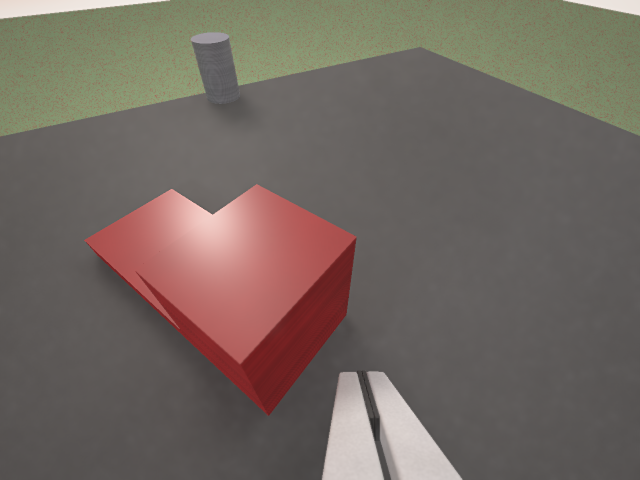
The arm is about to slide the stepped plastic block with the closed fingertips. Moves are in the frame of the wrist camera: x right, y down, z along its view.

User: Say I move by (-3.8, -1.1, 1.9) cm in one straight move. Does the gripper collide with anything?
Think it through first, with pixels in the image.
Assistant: Path of the gripper's tip: (361, 379) to (270, 335)
Height above the table: 1.7 cm to 1.0 cm
After 1.8 cm, a finger hits the stepped plastic block at (301, 354).
Answer: Yes.

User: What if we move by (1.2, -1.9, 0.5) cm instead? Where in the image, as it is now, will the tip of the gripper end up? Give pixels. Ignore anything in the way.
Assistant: (388, 325)

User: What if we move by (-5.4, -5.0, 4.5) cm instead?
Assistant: (248, 246)
